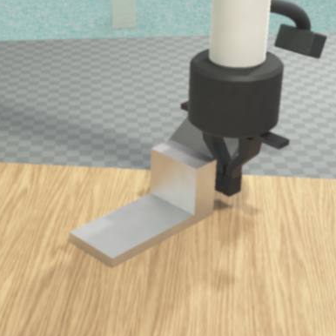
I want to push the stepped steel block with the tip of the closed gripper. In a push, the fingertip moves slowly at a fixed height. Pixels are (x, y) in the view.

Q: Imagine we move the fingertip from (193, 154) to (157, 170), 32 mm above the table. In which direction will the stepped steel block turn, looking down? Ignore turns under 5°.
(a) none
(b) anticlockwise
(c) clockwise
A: b
